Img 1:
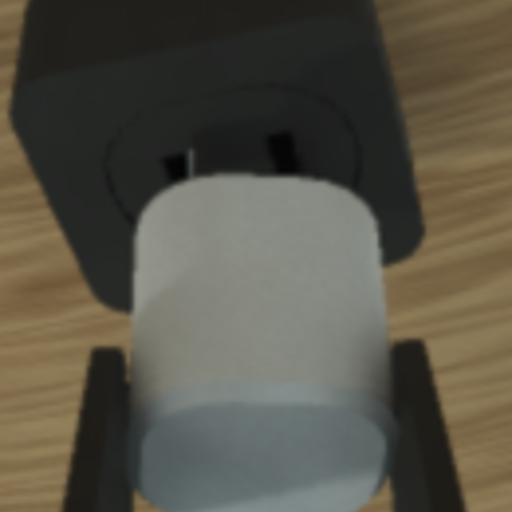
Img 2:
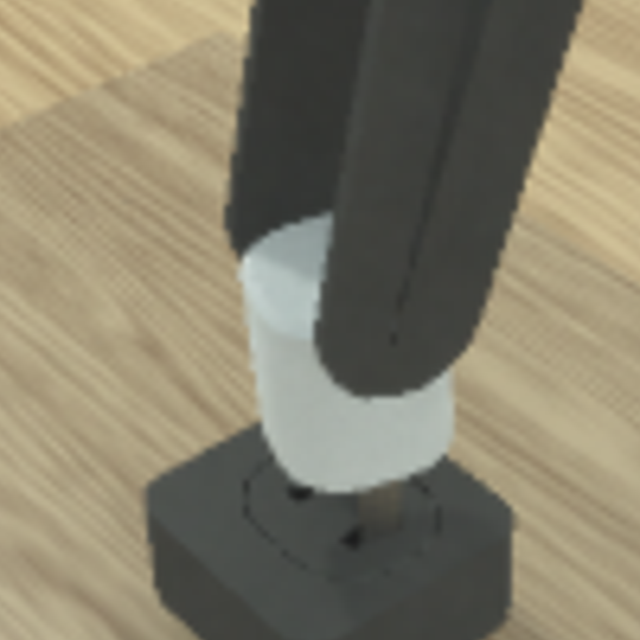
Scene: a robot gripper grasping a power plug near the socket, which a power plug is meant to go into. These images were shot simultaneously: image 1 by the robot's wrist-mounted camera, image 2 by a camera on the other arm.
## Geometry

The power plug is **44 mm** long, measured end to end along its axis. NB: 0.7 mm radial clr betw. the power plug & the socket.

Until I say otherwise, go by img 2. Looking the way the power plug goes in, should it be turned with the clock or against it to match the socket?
Against it
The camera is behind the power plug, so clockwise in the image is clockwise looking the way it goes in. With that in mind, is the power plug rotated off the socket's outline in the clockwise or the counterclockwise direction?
It's rotated off in the clockwise direction.
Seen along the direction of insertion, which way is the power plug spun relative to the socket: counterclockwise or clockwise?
It's spun clockwise.
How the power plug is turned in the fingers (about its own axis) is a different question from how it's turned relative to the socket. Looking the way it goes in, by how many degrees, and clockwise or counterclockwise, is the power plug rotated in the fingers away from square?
It's rotated 5.6° clockwise away from square.
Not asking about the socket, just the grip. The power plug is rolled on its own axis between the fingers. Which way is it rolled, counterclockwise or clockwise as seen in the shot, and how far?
Clockwise, 5.6°
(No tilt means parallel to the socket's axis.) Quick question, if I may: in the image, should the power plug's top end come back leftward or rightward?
It should come back 2.9° rightward.
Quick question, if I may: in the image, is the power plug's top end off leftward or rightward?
It is off 2.9° leftward.
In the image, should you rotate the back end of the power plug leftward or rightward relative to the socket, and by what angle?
Rightward, 2.9°
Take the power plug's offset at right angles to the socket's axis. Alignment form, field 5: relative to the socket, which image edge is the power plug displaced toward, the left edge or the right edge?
Right edge
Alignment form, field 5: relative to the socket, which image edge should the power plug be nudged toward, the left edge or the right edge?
Left edge
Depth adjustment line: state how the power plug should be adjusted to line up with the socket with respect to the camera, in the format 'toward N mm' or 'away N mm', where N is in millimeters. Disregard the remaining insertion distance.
away 0.8 mm
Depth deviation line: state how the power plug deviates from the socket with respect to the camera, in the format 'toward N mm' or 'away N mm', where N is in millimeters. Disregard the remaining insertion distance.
toward 0.8 mm
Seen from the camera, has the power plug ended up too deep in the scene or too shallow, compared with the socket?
Too shallow
